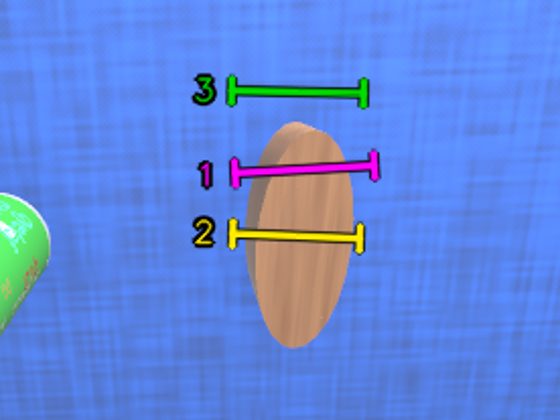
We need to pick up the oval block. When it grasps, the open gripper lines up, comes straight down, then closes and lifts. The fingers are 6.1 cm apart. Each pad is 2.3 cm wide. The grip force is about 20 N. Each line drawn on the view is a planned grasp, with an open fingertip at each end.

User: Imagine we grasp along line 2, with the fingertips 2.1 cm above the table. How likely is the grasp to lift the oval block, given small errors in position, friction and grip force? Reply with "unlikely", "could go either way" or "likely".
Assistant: likely
